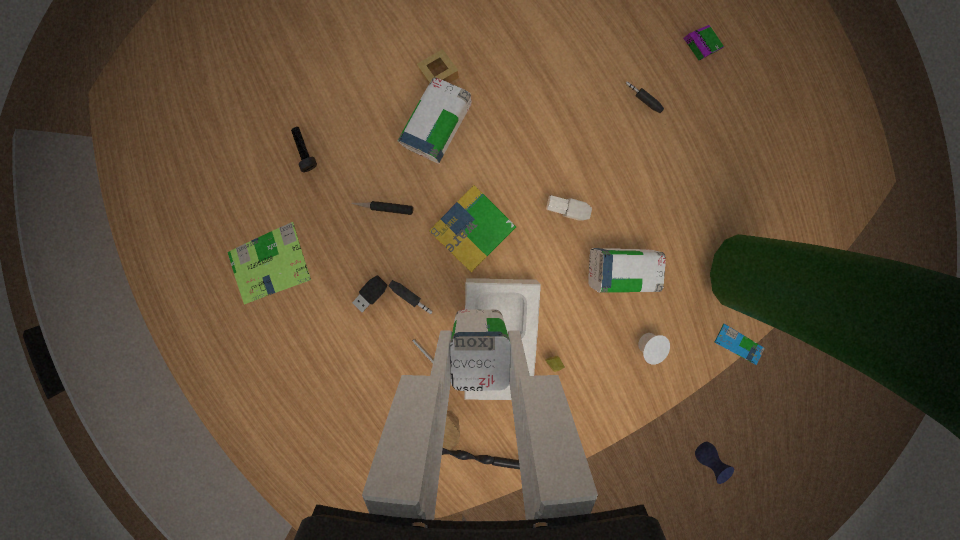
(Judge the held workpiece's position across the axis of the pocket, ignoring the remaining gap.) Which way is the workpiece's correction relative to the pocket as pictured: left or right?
Right
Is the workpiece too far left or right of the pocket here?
left
